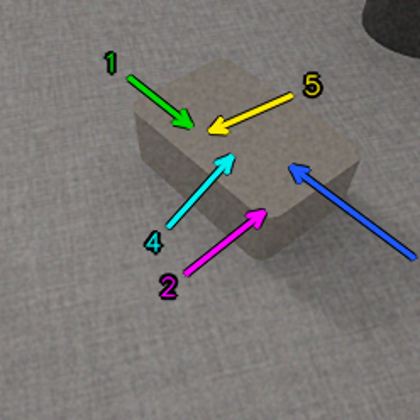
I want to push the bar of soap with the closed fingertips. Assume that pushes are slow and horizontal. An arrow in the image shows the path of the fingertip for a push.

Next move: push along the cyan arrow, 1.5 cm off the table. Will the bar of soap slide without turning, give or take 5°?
Yes
